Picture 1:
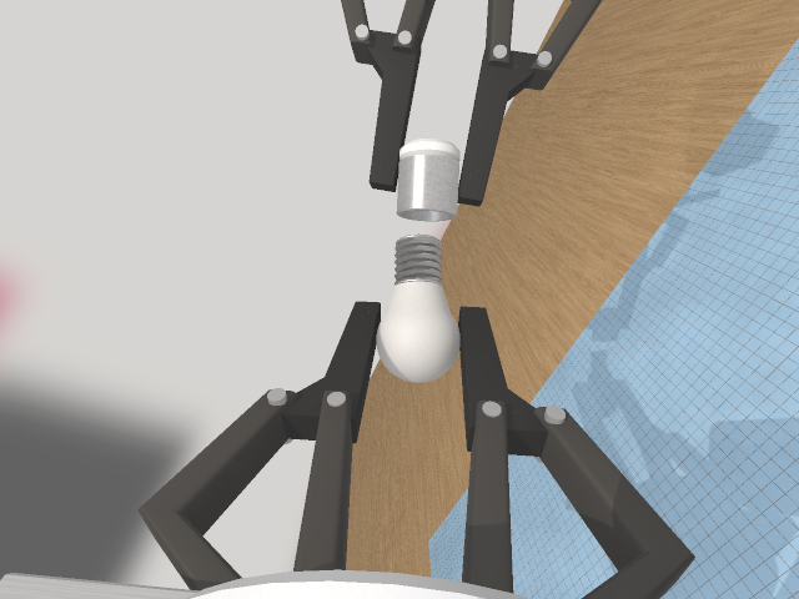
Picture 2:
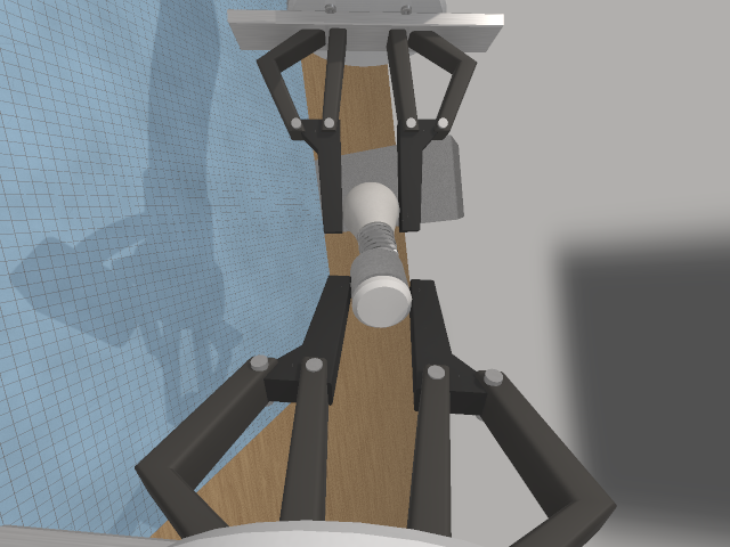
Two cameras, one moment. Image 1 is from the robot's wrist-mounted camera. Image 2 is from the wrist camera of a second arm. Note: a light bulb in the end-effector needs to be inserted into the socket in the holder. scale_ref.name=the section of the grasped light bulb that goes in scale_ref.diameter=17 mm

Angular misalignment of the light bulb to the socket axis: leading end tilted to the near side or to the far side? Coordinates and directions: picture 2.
far side
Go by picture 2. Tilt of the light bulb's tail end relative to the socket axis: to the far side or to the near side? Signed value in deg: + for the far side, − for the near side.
-15
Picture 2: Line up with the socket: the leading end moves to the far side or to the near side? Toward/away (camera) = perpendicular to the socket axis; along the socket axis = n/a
near side
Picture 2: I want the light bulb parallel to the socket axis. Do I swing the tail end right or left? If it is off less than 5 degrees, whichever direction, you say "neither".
neither
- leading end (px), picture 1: (418, 242)
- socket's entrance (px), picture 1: (426, 215)
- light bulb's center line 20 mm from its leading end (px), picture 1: (418, 296)
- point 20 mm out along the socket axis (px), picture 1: (423, 272)
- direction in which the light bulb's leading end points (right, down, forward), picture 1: [0.01, -0.97, 0.24]
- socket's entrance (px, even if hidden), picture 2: (376, 271)
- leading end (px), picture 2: (380, 262)
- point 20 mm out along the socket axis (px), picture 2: (372, 247)
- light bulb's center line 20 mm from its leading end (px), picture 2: (374, 231)
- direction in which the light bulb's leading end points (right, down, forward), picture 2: [0.11, 0.73, -0.67]
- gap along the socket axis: 9.4 mm
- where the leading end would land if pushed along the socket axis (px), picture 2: (382, 274)
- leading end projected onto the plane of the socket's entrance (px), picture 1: (419, 216)
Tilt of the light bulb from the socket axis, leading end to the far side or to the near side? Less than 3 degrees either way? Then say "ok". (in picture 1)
far side
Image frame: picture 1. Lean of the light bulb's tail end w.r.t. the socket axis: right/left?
right
